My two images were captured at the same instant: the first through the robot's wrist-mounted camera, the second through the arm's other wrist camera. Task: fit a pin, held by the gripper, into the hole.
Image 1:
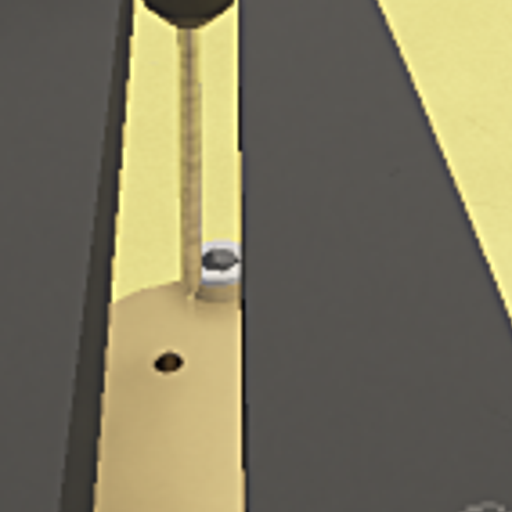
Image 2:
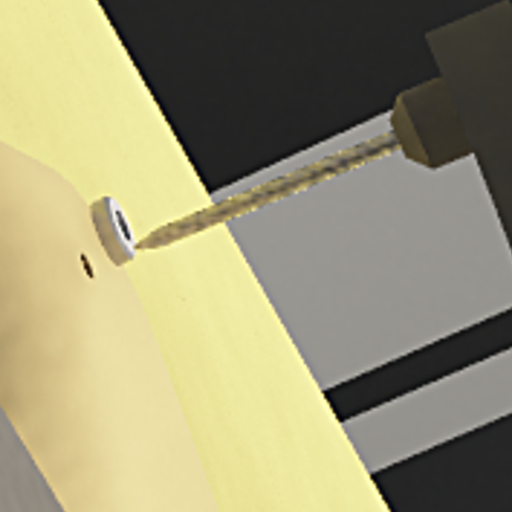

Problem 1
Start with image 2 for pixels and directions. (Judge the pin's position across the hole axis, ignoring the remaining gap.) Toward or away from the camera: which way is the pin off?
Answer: Away from the camera

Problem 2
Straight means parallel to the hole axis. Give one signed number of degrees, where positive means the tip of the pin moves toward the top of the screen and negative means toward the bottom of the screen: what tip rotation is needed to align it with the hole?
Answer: -2

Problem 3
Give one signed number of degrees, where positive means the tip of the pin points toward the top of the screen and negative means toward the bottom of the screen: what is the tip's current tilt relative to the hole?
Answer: 2

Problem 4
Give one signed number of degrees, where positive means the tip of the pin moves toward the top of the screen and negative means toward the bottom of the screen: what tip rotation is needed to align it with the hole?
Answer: -2
